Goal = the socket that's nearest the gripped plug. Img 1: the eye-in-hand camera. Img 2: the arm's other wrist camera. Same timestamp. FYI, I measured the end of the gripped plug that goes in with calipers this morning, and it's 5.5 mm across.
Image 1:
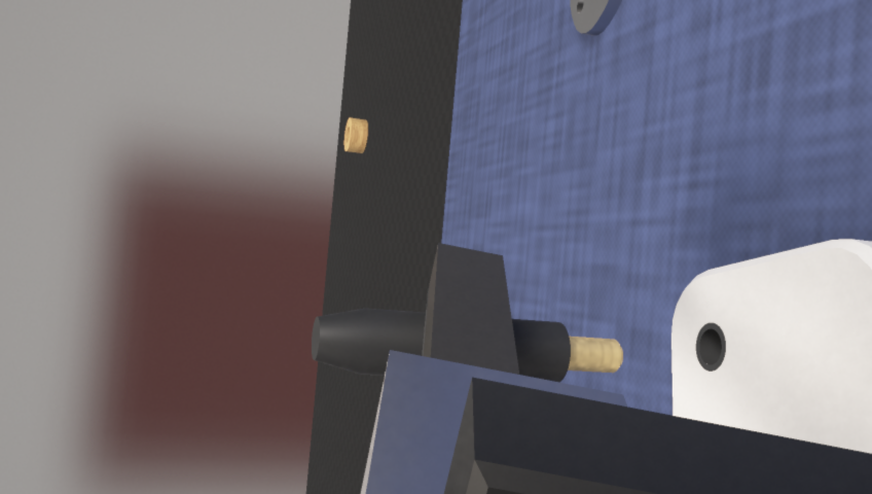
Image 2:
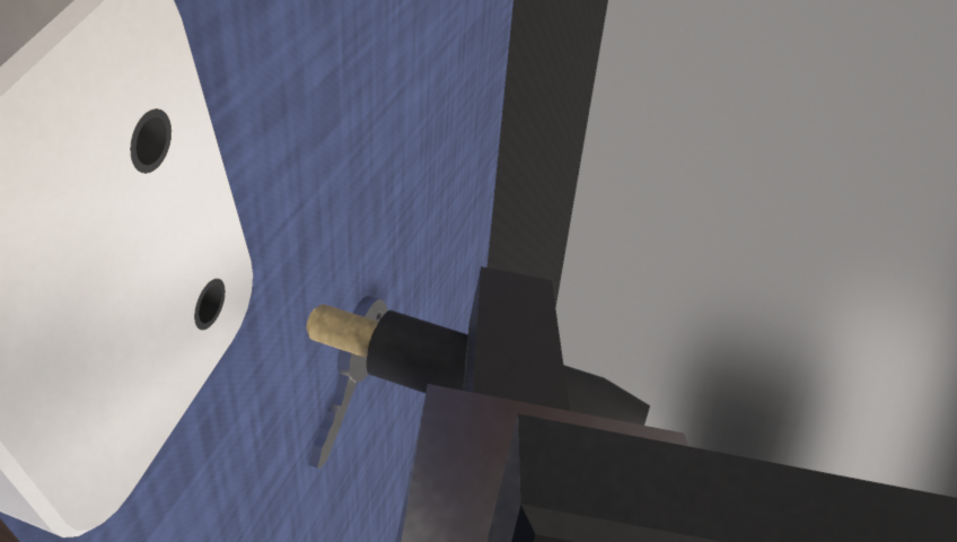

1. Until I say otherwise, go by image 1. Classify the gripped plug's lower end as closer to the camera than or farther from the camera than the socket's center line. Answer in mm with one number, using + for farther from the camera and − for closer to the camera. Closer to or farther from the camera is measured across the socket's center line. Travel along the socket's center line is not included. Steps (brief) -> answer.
Image 1: tip at (617, 356), socket at (710, 346)
Image 2: tip at (312, 320), socket at (210, 304)
Let g be the gap along the axis, d the offset away from image 1's camera, and s the offset downward in image 1
s ≈ 2.5 mm
In image 1 it looks 14.5 mm out along the axis: 0.81 g + 0.59 d - 0.01 s = 14.5
In image 2 it looks -2.5 mm across the axis (down is positive): -0.81 d - 0.58 s = -2.5
Solving: g = 17.0 mm, d = 1.3 mm
Answer: 1.3
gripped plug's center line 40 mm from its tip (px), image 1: (381, 342)
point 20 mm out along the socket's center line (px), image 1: (605, 340)
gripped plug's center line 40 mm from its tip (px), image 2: (573, 405)
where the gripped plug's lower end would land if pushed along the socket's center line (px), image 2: (212, 287)
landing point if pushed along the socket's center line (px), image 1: (705, 361)
